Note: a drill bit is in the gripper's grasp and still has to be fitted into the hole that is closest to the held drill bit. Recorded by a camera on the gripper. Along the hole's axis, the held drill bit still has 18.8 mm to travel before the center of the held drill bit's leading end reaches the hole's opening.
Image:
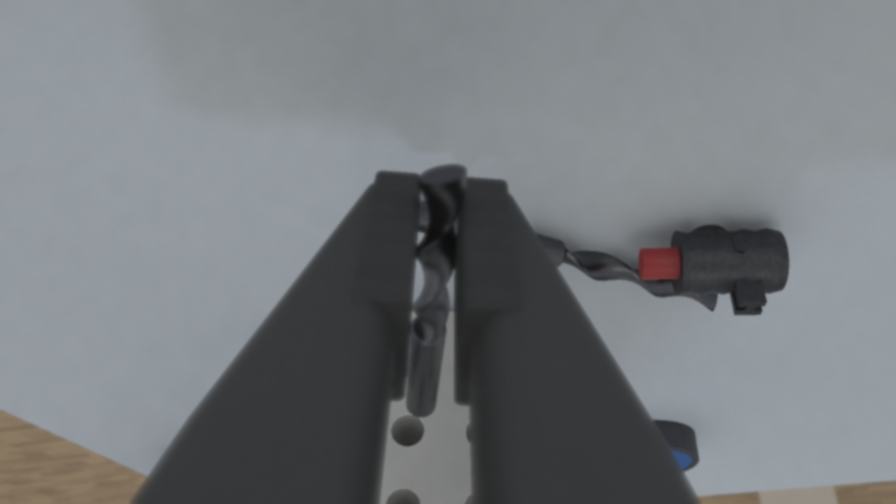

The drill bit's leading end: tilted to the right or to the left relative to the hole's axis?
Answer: left
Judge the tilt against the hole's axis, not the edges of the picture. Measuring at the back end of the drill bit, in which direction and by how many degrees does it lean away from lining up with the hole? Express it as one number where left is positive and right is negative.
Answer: -4.6°
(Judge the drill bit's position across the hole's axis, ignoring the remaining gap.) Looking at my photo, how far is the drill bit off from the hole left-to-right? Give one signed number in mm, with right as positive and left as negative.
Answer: +4.3 mm
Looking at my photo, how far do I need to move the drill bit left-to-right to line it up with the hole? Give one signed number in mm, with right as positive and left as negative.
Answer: -4.3 mm
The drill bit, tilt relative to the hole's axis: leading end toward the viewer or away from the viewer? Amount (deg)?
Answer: 1.0° away
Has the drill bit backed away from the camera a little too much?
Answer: No
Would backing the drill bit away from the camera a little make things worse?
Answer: No
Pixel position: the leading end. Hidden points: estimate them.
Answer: (421, 404)
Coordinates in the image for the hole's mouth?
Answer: (407, 430)
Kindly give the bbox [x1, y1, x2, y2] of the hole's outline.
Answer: [391, 414, 424, 446]
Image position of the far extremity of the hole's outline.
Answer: (405, 414)
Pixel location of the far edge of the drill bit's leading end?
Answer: (419, 392)
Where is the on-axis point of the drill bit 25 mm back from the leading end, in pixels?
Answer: (425, 359)
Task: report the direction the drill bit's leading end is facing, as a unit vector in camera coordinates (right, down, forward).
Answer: [-0.07, 0.56, 0.83]
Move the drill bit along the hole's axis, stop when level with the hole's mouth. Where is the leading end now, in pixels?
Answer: (424, 431)
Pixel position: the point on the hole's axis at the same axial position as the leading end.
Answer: (403, 402)
